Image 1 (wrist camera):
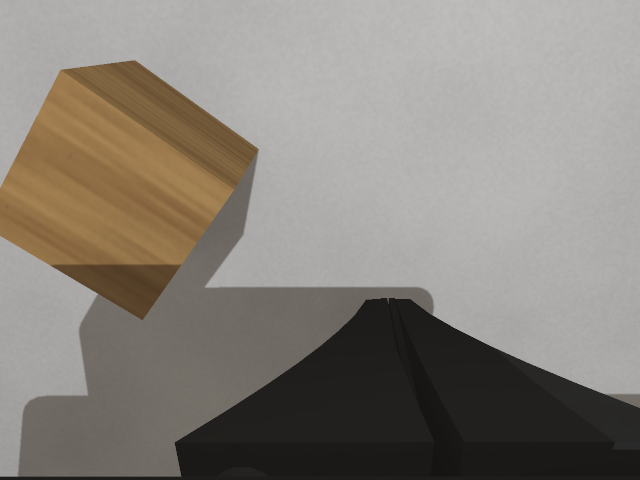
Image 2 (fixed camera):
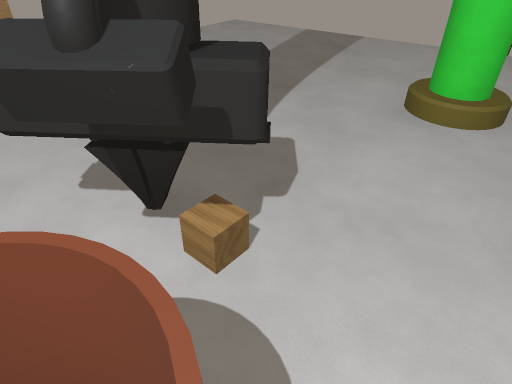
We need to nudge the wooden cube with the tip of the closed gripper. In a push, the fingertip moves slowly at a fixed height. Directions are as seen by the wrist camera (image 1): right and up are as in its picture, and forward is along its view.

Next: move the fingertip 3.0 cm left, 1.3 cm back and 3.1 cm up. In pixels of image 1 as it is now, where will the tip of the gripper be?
[207, 143]

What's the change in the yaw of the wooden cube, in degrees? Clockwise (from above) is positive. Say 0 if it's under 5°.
-36
